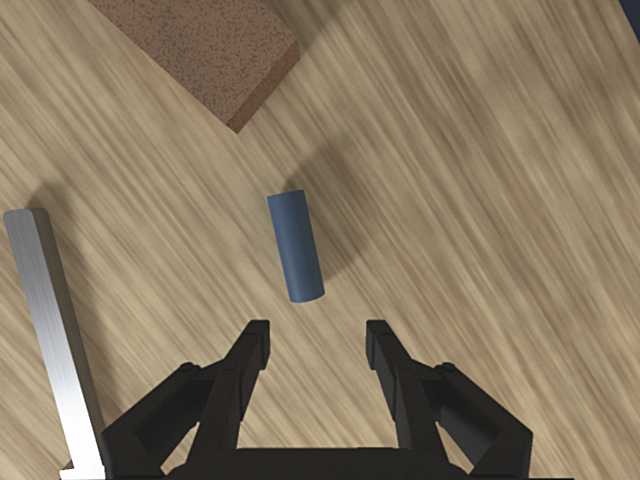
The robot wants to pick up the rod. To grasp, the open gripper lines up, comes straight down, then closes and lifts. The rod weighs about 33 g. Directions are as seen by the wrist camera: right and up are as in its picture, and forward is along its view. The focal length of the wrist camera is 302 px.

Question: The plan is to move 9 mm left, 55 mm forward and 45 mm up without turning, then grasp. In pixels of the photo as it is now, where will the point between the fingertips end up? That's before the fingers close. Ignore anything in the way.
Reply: (304, 245)

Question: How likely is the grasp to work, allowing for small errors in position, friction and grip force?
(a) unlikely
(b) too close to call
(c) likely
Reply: c
